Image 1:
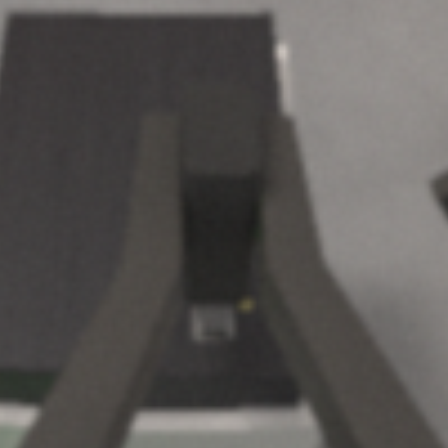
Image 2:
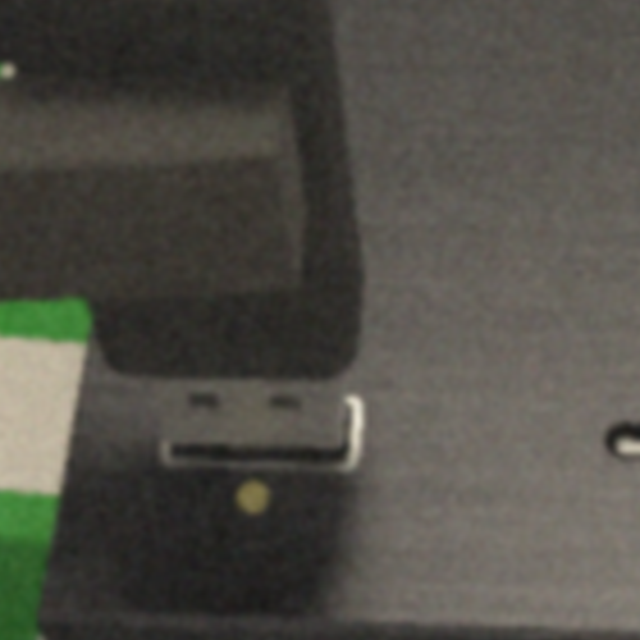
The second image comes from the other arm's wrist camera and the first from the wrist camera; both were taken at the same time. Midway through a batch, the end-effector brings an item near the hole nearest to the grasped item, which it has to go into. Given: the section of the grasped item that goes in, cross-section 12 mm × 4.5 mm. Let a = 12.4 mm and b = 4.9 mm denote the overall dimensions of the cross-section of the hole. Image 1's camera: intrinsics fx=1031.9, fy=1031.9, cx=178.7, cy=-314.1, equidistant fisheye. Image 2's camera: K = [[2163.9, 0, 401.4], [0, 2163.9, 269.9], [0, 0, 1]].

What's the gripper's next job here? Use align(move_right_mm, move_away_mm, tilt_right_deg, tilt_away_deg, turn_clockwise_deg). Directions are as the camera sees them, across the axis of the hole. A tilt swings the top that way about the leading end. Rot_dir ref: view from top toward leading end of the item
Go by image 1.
align(0.1, 0.1, 0, 0, 0)
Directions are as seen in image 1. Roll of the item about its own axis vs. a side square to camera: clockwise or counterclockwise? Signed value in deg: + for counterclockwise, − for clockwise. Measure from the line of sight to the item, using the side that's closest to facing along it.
3.5
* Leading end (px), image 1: [212, 301]
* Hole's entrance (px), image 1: [213, 305]
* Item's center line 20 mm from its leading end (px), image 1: [216, 237]
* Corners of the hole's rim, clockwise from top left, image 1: [197, 274], [227, 274], [229, 337], [198, 337]
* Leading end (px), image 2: [257, 418]
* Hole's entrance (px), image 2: [262, 431]
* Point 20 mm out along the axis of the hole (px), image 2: [224, 257]
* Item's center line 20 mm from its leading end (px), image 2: [219, 240]
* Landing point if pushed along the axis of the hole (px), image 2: [260, 430]
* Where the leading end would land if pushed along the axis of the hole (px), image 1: [212, 306]
